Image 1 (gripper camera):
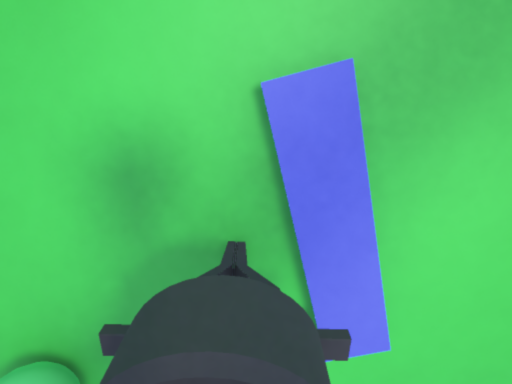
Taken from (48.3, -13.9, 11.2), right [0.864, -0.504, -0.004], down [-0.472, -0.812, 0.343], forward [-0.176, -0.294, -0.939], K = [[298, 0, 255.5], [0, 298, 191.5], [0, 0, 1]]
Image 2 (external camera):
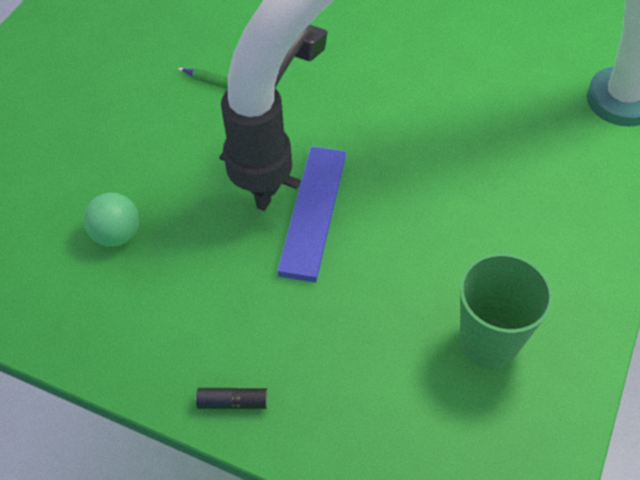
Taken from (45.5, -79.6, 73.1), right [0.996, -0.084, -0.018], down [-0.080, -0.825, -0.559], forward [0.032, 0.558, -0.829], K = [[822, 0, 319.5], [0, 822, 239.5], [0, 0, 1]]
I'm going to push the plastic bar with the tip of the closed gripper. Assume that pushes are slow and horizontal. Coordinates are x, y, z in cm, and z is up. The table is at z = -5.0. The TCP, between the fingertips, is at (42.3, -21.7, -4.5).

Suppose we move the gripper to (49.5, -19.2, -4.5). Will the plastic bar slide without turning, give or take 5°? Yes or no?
No

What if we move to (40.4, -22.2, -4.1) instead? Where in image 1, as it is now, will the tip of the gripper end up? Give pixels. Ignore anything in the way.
(213, 277)

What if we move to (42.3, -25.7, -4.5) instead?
(268, 299)

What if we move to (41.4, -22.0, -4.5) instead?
(225, 264)
